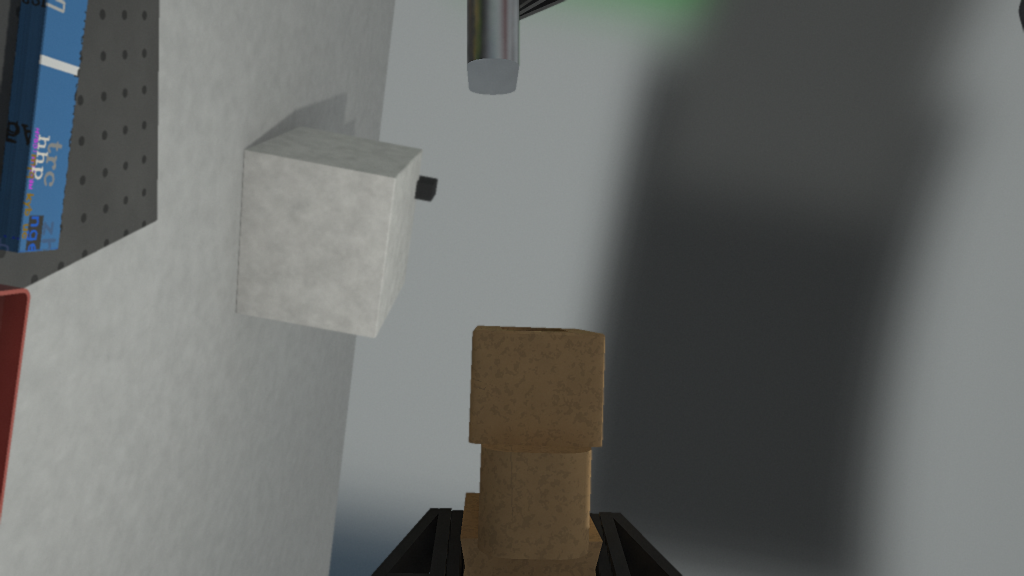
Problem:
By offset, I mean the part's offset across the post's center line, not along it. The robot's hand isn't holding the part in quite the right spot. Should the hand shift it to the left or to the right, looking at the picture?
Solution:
It should shift it to the left.

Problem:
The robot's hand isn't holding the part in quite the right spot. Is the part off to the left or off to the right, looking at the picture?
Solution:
It's off to the right.

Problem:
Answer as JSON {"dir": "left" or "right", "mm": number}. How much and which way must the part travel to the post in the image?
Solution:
{"dir": "left", "mm": 5.9}

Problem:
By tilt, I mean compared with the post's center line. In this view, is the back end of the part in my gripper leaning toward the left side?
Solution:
Yes

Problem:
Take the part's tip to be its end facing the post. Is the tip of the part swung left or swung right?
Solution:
It's swung right.

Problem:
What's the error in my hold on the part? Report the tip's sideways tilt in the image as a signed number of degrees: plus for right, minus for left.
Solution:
2°

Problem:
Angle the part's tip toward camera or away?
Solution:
toward

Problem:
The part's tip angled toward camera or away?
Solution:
away

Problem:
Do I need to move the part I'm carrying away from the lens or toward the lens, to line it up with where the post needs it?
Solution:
I need to move it away from the lens.

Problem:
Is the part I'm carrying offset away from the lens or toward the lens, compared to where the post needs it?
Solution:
It's offset toward the lens.

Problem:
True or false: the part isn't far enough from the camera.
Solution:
True
